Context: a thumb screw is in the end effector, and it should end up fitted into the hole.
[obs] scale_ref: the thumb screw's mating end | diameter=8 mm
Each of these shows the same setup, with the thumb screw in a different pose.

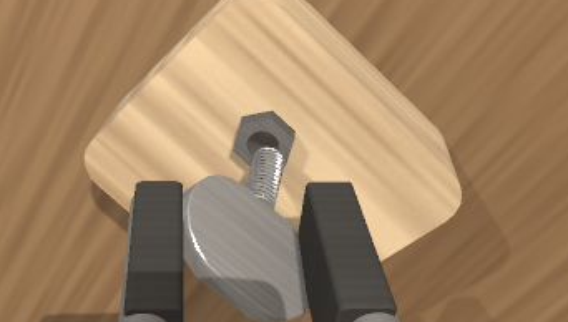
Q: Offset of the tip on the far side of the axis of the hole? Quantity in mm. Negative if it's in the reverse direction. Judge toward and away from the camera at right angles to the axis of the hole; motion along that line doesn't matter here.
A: 2

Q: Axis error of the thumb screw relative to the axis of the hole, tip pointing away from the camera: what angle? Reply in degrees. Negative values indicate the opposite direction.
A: -11
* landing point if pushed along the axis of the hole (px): x=270, y=152
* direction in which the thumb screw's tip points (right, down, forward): [0.27, -0.57, 0.78]

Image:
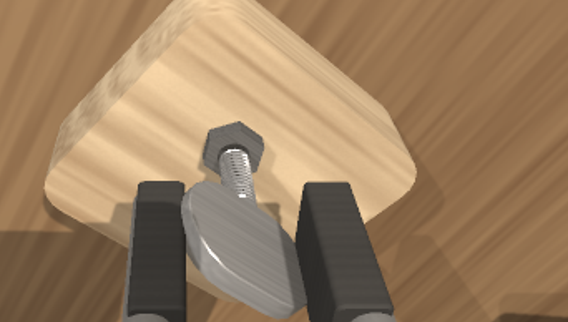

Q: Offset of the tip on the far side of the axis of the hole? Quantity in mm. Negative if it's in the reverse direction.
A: 0

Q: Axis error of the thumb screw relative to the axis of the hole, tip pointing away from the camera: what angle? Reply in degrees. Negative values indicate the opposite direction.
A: 0
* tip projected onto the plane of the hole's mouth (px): x=233, y=156
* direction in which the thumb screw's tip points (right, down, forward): [-0.02, -0.54, 0.84]

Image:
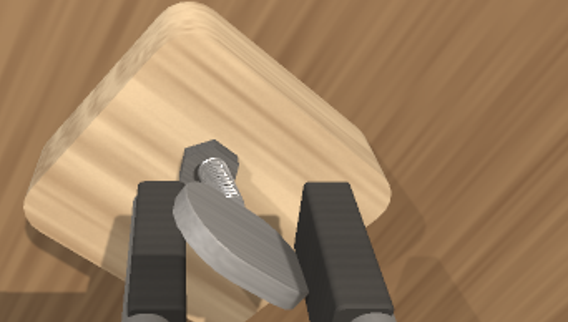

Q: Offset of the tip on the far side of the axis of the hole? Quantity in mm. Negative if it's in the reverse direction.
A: -3

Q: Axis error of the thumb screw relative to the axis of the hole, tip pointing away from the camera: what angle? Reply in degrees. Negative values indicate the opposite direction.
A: 3
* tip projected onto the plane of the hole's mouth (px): x=212, y=166
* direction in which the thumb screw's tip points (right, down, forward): [-0.19, -0.41, 0.89]

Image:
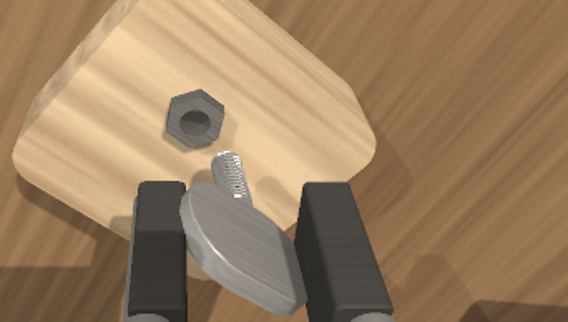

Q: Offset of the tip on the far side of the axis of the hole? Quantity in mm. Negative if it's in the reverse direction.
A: 7
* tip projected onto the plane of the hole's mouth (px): x=223, y=141
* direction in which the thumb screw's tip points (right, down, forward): [-0.09, -0.50, 0.86]

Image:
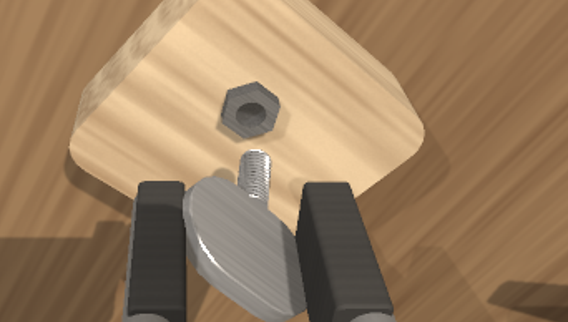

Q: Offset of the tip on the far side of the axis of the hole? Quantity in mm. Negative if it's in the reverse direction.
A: 4
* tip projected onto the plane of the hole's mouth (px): x=250, y=127
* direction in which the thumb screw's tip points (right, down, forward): [0.16, -0.54, 0.83]

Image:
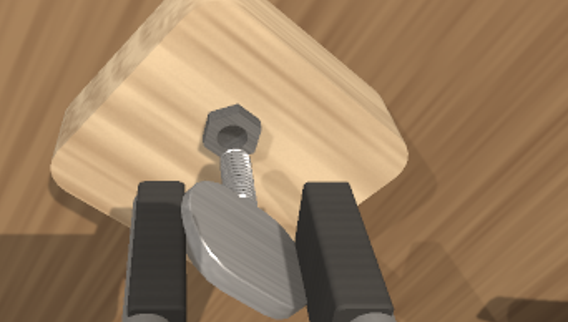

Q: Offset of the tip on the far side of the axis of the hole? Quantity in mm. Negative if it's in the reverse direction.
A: 0

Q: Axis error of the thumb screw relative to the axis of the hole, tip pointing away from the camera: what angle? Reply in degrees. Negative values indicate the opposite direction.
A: 0
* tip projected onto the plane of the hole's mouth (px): x=232, y=137
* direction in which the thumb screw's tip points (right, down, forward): [-0.01, -0.54, 0.84]
